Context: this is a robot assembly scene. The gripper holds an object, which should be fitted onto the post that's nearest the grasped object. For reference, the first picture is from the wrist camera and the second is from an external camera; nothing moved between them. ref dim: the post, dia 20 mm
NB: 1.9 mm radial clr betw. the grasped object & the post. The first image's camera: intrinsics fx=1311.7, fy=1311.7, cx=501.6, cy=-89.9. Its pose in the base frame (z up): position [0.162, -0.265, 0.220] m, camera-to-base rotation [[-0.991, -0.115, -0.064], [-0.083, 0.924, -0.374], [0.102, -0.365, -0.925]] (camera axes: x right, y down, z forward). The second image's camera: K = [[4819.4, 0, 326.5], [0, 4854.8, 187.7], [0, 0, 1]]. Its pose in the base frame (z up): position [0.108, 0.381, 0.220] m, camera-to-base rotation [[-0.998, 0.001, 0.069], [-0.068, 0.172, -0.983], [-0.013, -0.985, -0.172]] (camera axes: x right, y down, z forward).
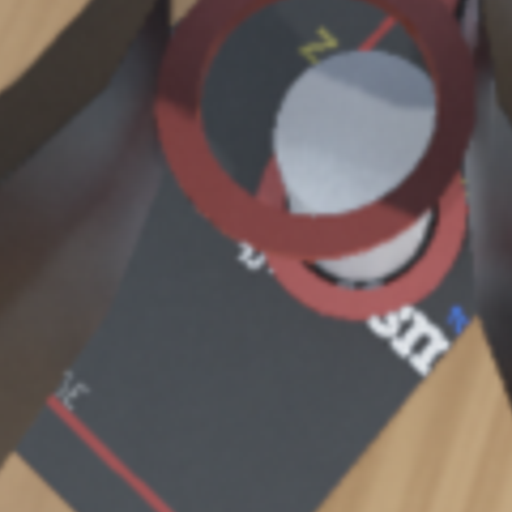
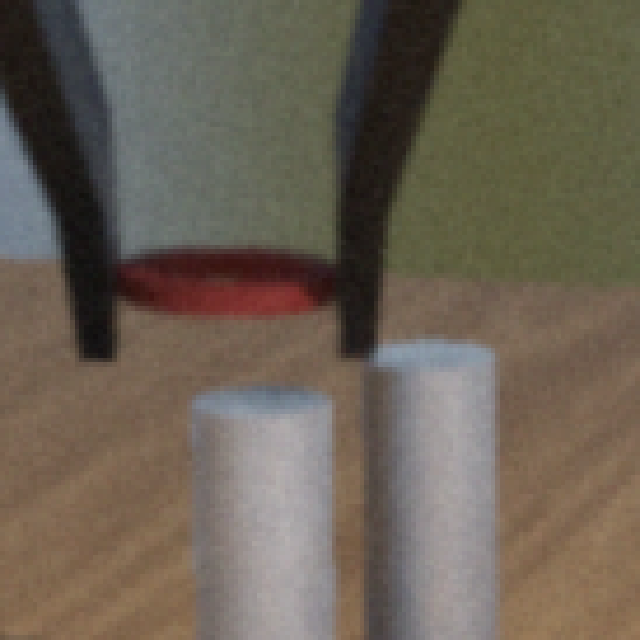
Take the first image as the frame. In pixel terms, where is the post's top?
(363,135)
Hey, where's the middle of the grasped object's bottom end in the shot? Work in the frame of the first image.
(319,103)
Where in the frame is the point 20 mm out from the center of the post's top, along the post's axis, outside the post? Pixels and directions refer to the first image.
(364,94)
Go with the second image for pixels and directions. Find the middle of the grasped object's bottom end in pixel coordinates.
(227,296)
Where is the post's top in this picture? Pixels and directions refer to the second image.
(261,401)
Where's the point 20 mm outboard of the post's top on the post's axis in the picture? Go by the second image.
(259,264)
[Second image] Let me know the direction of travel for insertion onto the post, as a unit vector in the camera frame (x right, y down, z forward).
[0.01, 0.99, 0.17]
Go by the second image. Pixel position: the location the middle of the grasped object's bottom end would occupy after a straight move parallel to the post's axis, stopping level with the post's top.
(229,401)
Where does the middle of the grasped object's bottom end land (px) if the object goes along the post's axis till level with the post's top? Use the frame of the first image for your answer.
(322,134)
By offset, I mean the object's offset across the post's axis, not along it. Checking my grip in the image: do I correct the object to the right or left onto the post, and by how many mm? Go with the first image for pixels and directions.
Right, 4.6 mm
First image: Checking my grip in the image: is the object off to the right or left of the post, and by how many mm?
Left, 4.6 mm
